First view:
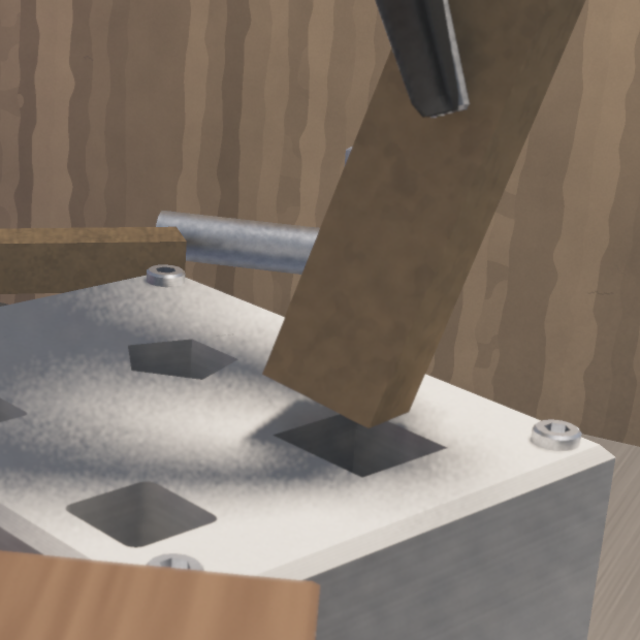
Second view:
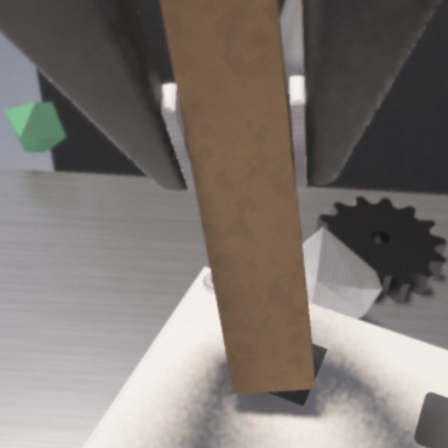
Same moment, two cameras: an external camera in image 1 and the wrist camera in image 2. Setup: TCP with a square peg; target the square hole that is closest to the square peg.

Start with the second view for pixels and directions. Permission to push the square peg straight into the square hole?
Not yet. Tilt the square peg's back end 13° right and 12° towards the camera, pivoting on its leading end. Roll it 21° clockwise, as seen from its back end. Shift the square peg 1.1 mm right and 4.4 mm away from the camera. Then guide it straight in.

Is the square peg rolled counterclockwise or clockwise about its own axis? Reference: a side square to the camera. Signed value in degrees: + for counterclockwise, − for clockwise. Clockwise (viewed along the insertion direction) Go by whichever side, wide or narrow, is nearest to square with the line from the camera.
-6
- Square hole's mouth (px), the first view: (360, 441)
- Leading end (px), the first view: (337, 393)
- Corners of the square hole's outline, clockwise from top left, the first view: (272, 435), (358, 408), (448, 447), (362, 477)
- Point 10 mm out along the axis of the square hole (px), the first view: (367, 366)
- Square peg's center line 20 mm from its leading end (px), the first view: (397, 246)
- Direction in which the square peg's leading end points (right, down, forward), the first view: [-0.35, 0.89, 0.29]
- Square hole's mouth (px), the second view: (280, 363)
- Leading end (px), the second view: (274, 365)
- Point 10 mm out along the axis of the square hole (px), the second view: (285, 331)
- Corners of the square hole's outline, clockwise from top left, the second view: (259, 324), (328, 348), (303, 406), (230, 378)
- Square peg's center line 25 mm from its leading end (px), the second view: (258, 253)
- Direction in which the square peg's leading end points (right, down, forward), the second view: [0.13, 0.85, 0.51]
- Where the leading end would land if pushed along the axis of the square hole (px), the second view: (272, 380)
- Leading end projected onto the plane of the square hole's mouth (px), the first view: (333, 429)
